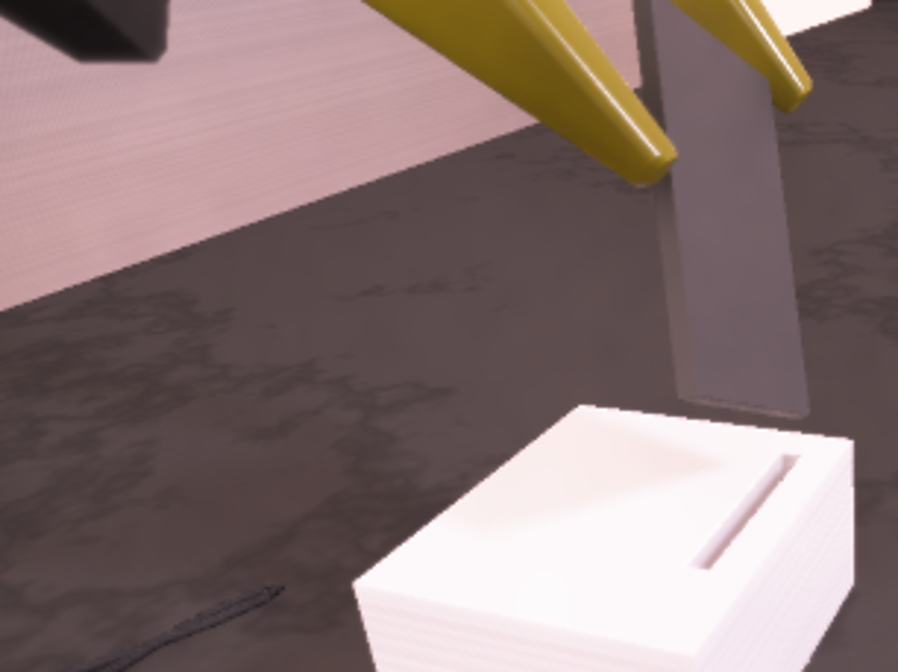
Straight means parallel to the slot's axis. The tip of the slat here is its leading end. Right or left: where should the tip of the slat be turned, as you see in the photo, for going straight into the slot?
left
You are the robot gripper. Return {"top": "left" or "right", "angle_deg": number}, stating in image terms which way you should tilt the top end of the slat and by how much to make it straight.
{"top": "right", "angle_deg": 3.2}
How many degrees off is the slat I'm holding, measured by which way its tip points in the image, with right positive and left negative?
3.2°
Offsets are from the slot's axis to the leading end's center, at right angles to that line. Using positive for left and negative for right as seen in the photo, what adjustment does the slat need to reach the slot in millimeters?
+1 mm
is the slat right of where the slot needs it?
yes
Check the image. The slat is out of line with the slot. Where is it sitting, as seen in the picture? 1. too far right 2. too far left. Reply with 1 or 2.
1
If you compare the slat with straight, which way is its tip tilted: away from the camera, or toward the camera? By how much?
Toward the camera, 32.1 degrees
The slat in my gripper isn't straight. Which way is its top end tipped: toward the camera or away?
Away from the camera.
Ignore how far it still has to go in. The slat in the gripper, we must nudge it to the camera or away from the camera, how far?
Away from the camera, 7 mm.
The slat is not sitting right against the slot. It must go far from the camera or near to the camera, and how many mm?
Far from the camera, by 7 mm.
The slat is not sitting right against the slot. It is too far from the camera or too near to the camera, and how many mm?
Too near to the camera, by 7 mm.
